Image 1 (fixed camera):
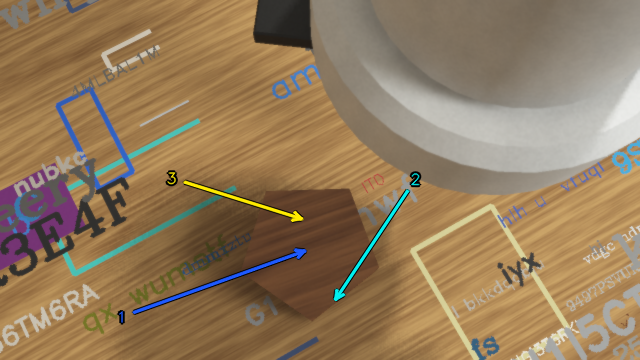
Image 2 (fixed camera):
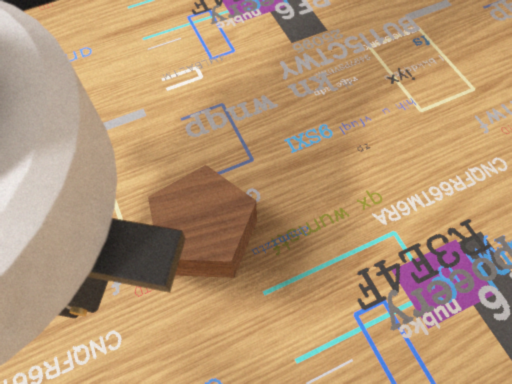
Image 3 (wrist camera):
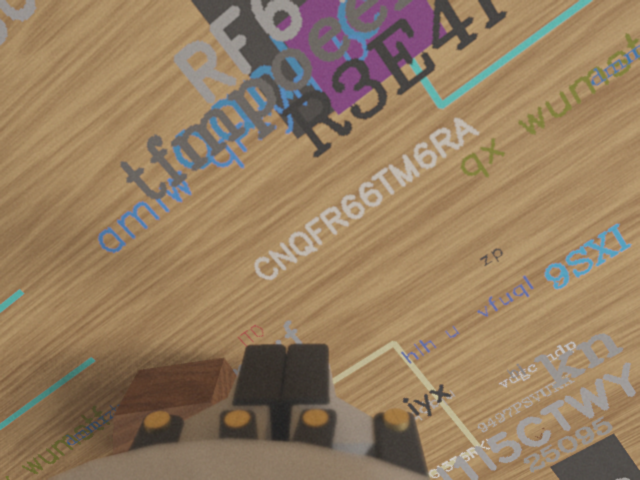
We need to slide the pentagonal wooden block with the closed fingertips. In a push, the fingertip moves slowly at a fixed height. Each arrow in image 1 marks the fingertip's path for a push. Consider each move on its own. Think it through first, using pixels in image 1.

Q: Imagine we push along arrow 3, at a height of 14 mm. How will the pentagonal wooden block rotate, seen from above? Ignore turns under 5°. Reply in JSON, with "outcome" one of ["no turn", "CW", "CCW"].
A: Center of mass: (309, 250)
Path: (185, 182) to (301, 218)
Looking along the push, its line passes 10 mm left of the center of mass.
Pushing on the left turns it clockwise.
Answer: {"outcome": "CW"}

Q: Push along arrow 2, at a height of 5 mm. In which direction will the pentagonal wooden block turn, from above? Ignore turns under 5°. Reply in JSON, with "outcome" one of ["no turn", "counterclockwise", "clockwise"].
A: Center of mass: (309, 250)
Path: (407, 191) to (335, 299)
Looking along the push, its line passes 18 mm left of the center of mass.
Pushing on the left turns it clockwise.
Answer: {"outcome": "clockwise"}
